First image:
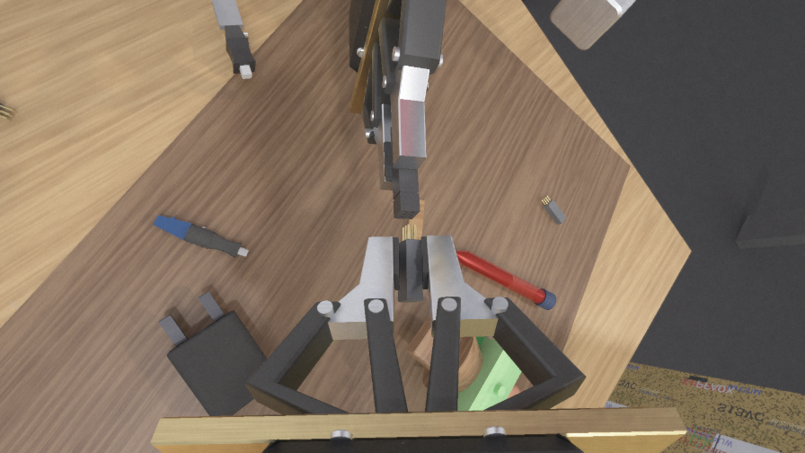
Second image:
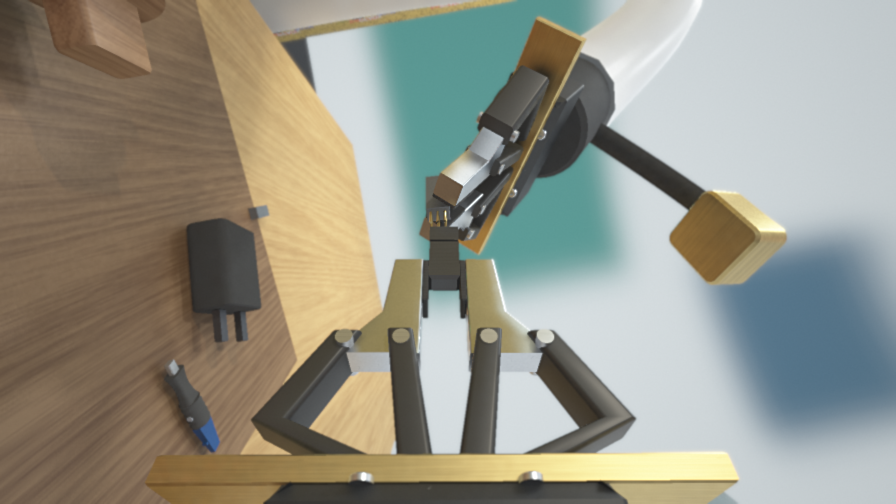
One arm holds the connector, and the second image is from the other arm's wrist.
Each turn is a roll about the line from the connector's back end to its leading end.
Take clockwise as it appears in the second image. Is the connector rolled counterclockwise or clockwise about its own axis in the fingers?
Counterclockwise
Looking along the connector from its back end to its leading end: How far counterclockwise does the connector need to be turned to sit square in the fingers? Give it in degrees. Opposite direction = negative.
23
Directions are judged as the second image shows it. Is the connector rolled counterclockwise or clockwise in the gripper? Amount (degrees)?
Counterclockwise, 23 deg
